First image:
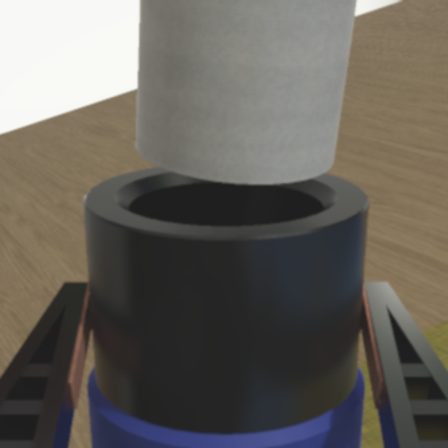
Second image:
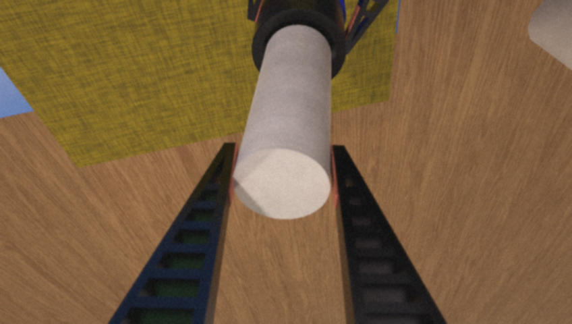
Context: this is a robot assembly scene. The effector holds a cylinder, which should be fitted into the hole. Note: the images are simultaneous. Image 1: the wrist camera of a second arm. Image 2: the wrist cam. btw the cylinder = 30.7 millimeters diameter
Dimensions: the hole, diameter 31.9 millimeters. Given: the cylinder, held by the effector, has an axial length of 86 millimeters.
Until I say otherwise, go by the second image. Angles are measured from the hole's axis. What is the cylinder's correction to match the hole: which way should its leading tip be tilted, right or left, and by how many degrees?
Left, 3 degrees
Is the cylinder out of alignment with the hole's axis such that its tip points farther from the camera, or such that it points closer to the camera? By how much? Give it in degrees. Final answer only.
6° farther
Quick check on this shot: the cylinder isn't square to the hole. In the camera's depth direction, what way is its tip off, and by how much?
Away from the camera, 6°
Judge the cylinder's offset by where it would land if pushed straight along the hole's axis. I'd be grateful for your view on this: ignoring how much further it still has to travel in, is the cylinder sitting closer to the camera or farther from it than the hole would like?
closer
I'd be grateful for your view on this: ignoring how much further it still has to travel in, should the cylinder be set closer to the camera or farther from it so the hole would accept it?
farther
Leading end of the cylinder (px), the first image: [234, 149]
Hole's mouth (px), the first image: [226, 193]
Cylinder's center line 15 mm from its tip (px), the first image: [243, 50]
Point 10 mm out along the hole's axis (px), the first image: [226, 131]
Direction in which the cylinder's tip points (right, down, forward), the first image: [-0.08, 0.87, 0.48]
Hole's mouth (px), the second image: [298, 53]
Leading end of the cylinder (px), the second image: [298, 56]
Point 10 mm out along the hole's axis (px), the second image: [298, 65]
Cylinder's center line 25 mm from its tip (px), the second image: [294, 84]
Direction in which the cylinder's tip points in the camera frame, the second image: [0.09, -0.66, 0.75]
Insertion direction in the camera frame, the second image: [0.04, -0.74, 0.67]
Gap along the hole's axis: 7.8 mm
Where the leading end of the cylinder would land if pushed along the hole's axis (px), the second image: [298, 47]
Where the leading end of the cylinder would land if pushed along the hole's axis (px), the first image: [234, 199]
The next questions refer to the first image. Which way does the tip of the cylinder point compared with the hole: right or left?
Left
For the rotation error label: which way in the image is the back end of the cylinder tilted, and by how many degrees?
Right, 5°
